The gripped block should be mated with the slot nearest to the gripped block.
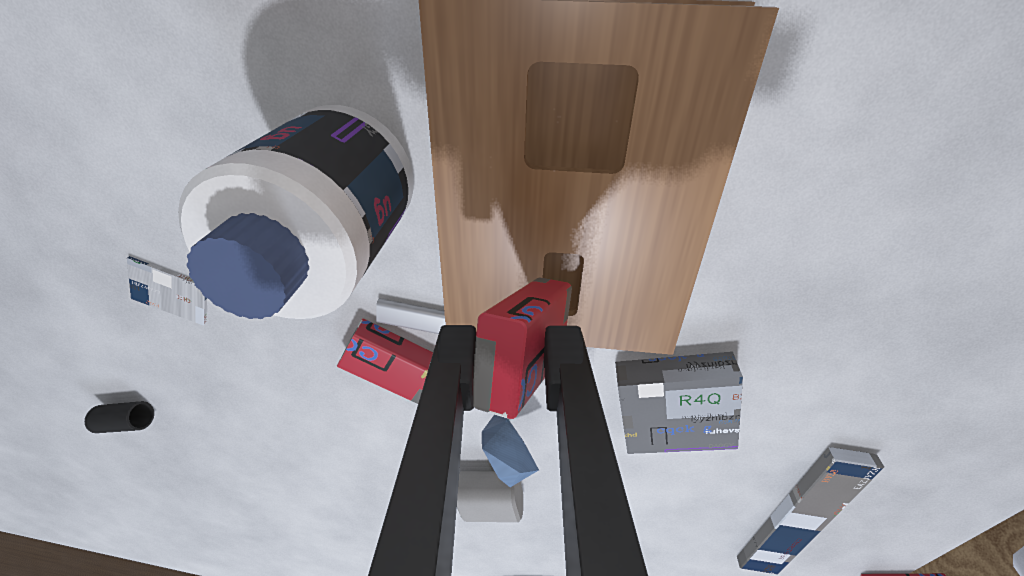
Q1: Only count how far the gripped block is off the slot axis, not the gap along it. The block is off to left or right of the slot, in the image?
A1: Left
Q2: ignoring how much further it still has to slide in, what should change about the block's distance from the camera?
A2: make it closer
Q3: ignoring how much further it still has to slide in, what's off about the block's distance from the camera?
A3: it's too far
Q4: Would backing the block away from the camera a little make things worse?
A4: Yes
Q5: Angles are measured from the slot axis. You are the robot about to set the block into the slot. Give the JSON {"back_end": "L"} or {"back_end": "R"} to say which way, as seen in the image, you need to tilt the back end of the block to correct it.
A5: {"back_end": "R"}
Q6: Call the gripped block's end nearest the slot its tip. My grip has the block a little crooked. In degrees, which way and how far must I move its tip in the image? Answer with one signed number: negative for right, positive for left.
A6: 15°
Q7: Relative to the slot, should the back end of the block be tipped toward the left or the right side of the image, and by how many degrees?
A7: Toward the right side, 15 degrees
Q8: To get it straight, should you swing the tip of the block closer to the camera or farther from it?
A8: closer
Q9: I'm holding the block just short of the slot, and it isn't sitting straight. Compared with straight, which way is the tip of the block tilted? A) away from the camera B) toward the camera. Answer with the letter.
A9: A
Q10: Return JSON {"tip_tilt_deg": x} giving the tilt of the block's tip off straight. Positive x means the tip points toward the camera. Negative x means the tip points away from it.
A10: {"tip_tilt_deg": -22}
